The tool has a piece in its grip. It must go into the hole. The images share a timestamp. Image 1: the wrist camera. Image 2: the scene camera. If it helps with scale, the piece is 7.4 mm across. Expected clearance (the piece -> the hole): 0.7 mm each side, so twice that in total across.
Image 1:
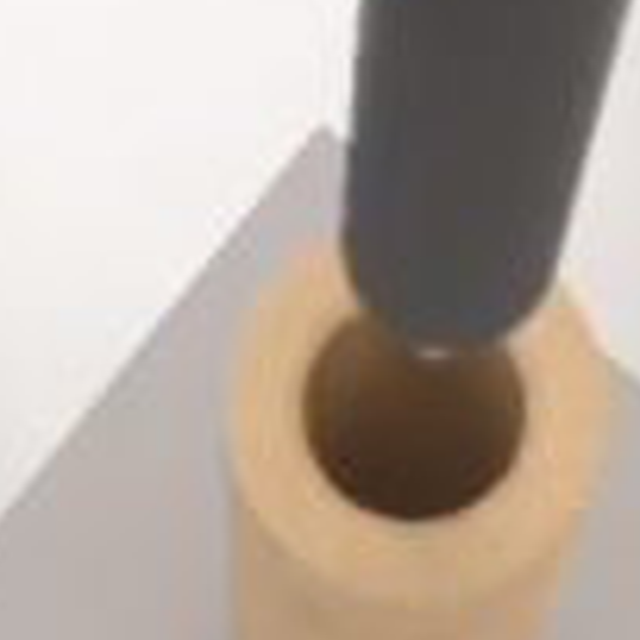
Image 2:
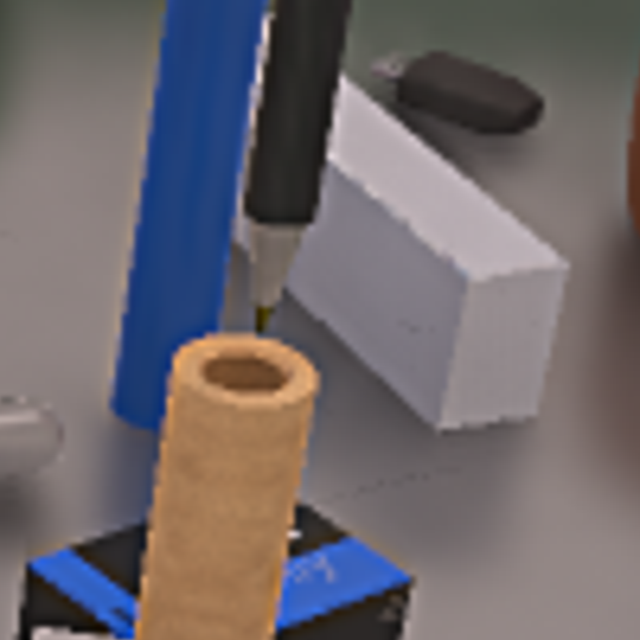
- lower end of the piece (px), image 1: (431, 352)
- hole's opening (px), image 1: (415, 405)
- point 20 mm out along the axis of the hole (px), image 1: (441, 247)
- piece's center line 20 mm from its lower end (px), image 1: (461, 178)
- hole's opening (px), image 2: (245, 370)
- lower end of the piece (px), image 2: (260, 331)
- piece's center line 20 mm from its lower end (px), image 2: (288, 151)
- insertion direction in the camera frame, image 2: [-0.06, 0.80, 0.60]
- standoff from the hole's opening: 4.5 mm
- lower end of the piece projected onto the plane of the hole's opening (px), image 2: (254, 370)
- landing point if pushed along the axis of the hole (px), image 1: (425, 384)

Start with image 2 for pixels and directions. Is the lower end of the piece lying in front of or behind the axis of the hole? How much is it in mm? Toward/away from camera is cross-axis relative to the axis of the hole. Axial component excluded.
0.2 mm behind
